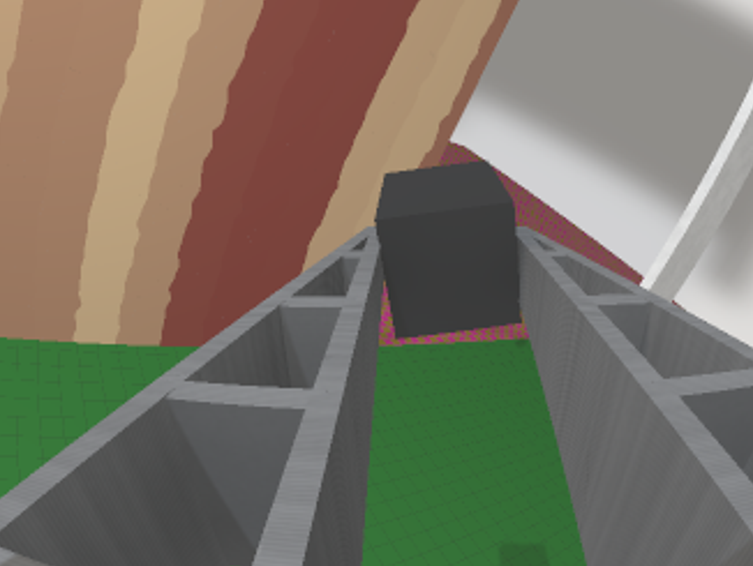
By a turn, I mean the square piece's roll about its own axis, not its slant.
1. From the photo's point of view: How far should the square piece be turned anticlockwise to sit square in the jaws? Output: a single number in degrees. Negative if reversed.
-8

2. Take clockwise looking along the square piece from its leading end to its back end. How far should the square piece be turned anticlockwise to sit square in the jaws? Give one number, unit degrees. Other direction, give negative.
8

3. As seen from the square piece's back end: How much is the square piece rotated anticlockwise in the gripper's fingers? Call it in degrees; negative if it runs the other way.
8

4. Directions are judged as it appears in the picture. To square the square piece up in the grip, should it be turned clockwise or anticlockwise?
Clockwise
